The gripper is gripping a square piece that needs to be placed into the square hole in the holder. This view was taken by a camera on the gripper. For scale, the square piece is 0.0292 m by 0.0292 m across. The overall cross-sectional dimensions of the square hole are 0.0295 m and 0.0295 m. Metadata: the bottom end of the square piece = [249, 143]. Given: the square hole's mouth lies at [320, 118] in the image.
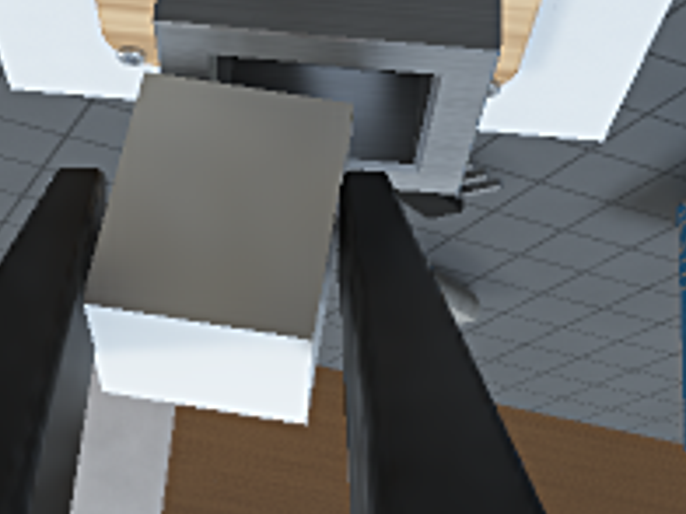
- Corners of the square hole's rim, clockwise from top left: [214, 58], [434, 77], [413, 170], [221, 153]
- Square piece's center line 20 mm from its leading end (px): [223, 264]
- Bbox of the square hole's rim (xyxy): [214, 58, 434, 170]
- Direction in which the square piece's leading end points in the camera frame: [0.15, -0.85, 0.51]
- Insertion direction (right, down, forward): [0.07, -0.90, 0.43]
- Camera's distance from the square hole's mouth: 20.2 cm
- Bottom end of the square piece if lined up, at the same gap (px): [319, 135]
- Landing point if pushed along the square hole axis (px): [251, 126]
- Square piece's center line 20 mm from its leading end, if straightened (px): [234, 271]
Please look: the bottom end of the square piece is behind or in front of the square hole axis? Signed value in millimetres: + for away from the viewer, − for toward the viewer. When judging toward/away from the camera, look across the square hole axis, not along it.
5
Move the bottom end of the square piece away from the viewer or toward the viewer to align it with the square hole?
Toward
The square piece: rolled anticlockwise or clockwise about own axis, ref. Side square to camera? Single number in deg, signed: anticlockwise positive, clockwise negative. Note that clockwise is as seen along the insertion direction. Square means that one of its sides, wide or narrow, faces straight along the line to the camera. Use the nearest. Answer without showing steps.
6.7
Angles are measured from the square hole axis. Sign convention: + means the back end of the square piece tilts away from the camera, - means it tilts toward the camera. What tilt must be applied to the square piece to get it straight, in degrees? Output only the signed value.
+5.4
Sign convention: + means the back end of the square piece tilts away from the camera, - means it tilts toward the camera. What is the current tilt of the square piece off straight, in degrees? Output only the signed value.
-5.4
